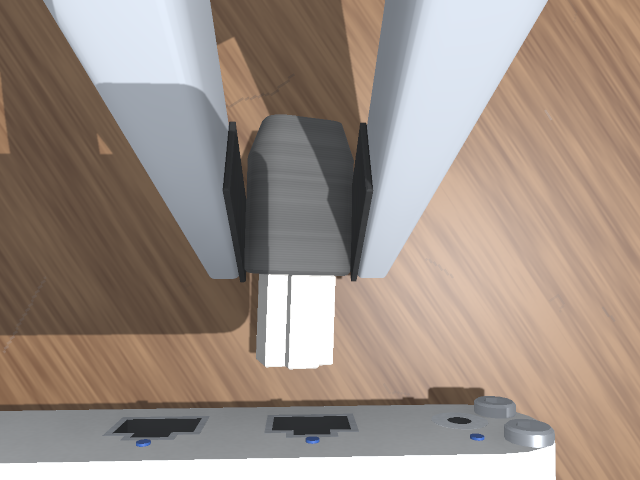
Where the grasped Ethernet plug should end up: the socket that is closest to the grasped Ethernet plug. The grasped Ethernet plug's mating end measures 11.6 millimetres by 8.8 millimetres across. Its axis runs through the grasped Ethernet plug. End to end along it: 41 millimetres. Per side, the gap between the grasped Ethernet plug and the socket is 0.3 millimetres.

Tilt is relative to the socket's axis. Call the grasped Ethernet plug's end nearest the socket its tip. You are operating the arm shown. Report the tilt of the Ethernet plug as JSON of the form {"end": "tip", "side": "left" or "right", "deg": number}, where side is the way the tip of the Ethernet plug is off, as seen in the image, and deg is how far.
{"end": "tip", "side": "left", "deg": 2}
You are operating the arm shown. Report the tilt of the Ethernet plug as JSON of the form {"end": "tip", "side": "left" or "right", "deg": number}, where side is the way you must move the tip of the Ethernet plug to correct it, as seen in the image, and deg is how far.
{"end": "tip", "side": "right", "deg": 2}
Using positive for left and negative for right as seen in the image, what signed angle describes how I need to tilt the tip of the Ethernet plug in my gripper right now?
-2°
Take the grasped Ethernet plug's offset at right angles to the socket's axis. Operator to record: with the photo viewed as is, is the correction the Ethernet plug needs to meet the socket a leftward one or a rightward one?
Rightward
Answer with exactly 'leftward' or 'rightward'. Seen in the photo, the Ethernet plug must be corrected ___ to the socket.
rightward
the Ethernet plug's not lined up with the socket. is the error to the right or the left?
to the left
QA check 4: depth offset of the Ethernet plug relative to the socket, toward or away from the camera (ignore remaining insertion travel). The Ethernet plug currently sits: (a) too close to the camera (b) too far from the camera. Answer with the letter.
b
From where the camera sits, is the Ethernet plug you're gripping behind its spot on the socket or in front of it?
Behind
